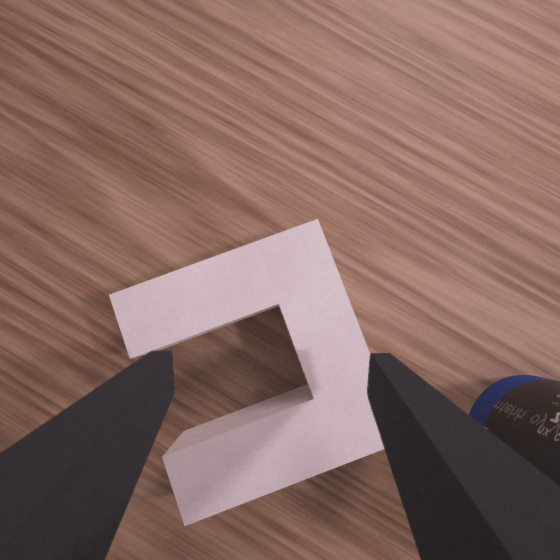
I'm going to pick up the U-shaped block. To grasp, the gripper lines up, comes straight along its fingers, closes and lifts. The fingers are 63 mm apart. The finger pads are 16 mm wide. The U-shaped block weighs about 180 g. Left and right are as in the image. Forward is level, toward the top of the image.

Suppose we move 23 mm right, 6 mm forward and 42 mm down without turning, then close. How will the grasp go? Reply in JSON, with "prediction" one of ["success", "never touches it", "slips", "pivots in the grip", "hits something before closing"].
{"prediction": "success"}

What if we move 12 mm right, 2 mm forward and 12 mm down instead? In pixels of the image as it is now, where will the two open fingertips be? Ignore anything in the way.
[217, 361] and [393, 363]

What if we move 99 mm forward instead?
[181, 82] and [361, 84]

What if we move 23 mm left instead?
[101, 371] and [296, 373]

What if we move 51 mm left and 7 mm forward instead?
[16, 348] and [210, 350]
